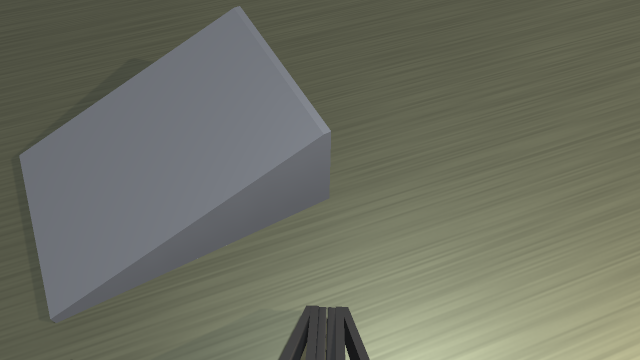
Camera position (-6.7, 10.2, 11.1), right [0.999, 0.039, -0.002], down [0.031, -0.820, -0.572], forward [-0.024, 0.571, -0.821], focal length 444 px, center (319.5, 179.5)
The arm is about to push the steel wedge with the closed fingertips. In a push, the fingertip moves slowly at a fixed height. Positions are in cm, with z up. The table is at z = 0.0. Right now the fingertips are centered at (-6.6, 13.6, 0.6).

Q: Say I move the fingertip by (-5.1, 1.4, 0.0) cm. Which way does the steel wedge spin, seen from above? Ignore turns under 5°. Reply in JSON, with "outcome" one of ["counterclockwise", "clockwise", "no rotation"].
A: {"outcome": "clockwise"}

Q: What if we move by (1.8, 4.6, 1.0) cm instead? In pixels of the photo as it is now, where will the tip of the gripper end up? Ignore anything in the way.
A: (396, 140)

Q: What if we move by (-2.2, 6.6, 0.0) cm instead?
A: (266, 108)
